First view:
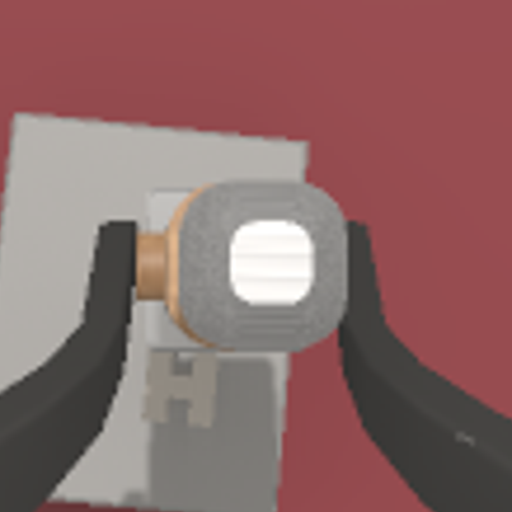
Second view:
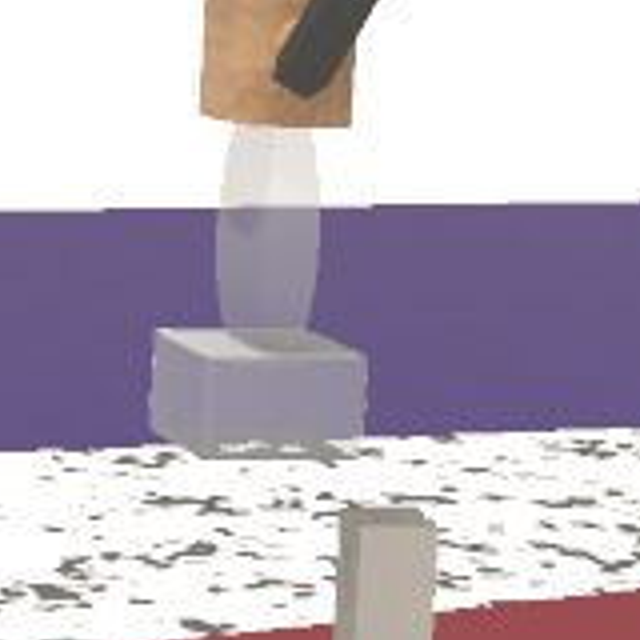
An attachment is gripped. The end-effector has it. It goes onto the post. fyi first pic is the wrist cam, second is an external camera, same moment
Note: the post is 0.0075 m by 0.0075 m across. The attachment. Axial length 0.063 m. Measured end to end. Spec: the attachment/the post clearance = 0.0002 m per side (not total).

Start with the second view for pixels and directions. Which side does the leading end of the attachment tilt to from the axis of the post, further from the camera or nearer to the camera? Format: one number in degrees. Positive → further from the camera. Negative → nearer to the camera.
-3
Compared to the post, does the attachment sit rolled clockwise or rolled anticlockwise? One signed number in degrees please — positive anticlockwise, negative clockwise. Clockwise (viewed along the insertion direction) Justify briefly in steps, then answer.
Across its leading end, its midline runs from (172, 444) to (334, 444)
Matched to the post, that would run from (170, 442) to (336, 446)
So it's rolled about 6° anticlockwise
=> 6
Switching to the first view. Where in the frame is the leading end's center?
(222, 270)
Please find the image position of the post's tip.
(180, 387)
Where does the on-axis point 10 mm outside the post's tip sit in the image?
(179, 389)
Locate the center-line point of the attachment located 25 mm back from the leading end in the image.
(236, 268)
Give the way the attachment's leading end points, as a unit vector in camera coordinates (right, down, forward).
[-0.06, 0.18, 0.98]
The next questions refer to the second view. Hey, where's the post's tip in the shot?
(388, 516)
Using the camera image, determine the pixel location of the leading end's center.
(254, 444)
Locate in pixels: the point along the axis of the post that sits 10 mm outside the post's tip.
(394, 410)
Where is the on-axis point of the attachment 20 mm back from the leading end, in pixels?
(267, 226)
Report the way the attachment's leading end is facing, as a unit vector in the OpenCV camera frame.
[-0.07, 0.95, 0.31]
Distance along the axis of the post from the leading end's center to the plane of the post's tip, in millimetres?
6.2 mm
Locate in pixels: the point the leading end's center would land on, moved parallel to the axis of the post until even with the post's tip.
(251, 510)
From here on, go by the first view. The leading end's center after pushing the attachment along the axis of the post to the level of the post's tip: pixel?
(221, 272)
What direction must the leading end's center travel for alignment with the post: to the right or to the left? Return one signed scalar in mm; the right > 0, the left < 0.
-4.4
